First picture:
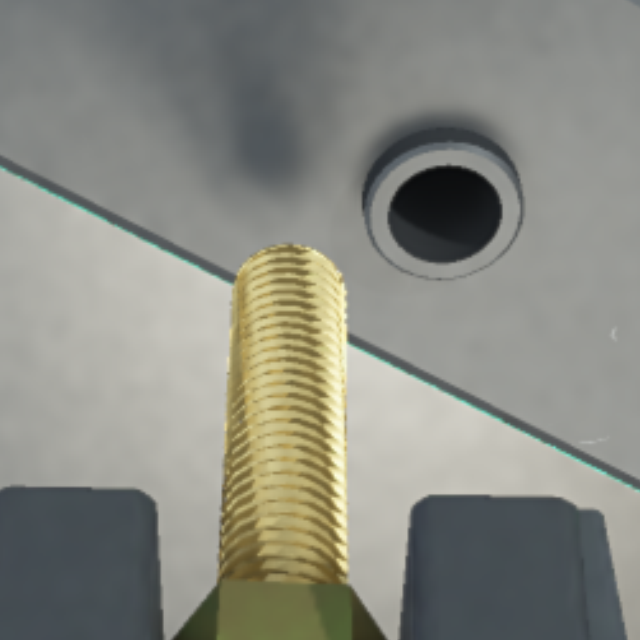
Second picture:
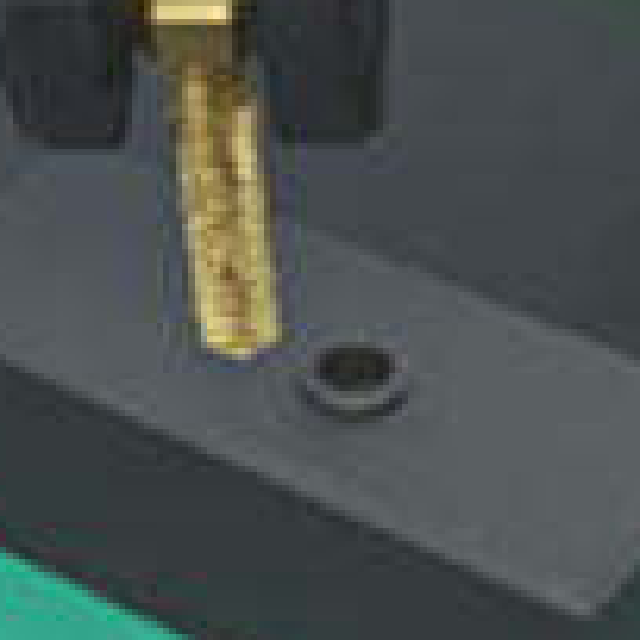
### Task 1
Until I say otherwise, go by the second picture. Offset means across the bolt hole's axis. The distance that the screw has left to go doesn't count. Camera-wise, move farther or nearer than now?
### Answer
Farther
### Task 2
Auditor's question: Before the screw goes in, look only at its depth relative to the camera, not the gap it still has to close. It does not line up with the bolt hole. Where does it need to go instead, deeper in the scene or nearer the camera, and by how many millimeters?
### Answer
Deeper in the scene, 1.0 mm
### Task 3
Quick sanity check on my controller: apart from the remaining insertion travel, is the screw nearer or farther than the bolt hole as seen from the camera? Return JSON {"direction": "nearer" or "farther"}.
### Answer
{"direction": "nearer"}
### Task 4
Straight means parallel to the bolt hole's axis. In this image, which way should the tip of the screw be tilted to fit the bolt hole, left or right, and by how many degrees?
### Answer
Left, 3 degrees
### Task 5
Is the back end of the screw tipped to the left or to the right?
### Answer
left
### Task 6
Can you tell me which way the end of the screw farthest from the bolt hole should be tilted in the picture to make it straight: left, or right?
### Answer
Right
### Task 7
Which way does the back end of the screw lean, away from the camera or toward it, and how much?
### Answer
Toward the camera, 2 degrees.
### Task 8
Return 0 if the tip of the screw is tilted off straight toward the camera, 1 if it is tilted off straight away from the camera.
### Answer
1
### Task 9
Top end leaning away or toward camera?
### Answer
toward
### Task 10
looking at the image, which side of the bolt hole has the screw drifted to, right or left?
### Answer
left
